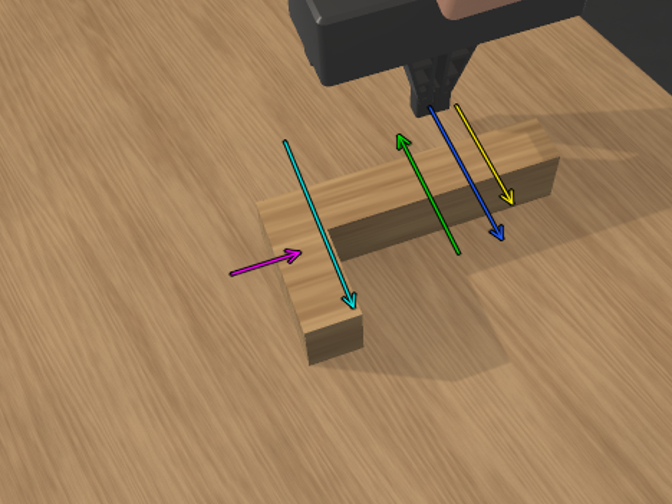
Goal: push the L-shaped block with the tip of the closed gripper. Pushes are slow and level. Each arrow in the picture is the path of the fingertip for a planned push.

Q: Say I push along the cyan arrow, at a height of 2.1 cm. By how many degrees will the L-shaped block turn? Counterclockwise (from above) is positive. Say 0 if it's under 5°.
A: 41
